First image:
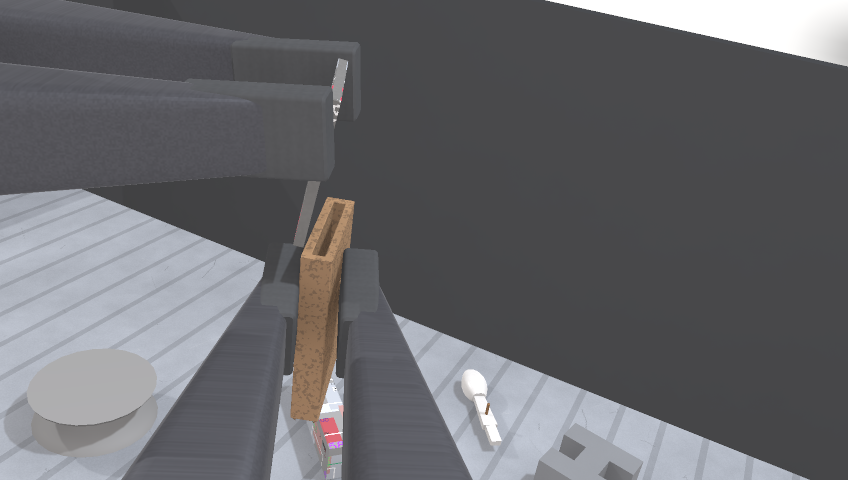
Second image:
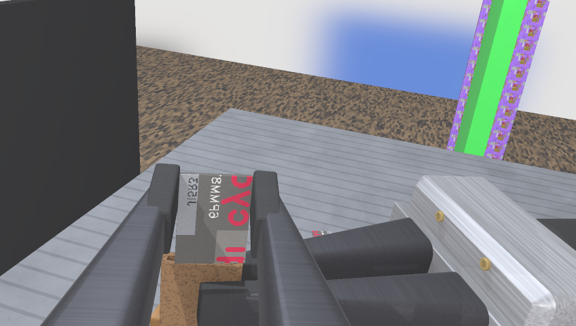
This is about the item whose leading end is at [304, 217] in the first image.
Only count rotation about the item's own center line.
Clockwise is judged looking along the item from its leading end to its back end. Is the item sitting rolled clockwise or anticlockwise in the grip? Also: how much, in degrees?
6.7° clockwise
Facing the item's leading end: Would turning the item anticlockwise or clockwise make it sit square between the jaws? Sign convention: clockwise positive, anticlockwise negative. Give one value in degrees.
-6.7
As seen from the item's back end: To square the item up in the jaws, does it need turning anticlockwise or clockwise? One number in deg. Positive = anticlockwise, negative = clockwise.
-6.7
